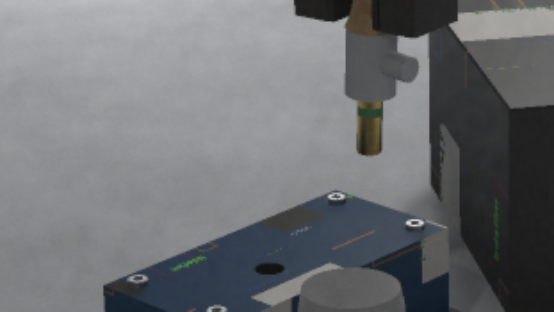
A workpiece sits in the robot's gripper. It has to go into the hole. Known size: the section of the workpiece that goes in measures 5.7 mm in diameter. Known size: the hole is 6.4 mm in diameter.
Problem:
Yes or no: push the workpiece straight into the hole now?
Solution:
No. Swing the workpiece's rear end 2 degrees left, pivoting on its bottom. Move the workpiece 23 mm left and 9 mm towards the camera. Then push it straight in.

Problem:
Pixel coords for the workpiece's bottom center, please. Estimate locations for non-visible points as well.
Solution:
x=369, y=151

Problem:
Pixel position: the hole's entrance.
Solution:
x=269, y=268

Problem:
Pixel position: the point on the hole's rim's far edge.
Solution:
x=269, y=262

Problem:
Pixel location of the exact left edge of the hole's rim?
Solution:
x=255, y=269

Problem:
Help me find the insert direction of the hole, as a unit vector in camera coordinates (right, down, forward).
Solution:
[0.02, 0.95, 0.31]

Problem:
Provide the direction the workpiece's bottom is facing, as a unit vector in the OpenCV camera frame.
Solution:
[-0.02, 0.94, 0.33]

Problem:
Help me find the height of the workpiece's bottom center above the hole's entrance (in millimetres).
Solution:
24

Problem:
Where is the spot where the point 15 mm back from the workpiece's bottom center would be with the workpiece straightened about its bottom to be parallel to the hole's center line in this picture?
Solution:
x=367, y=88

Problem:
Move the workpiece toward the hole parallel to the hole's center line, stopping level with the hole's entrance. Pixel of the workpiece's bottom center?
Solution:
x=370, y=249
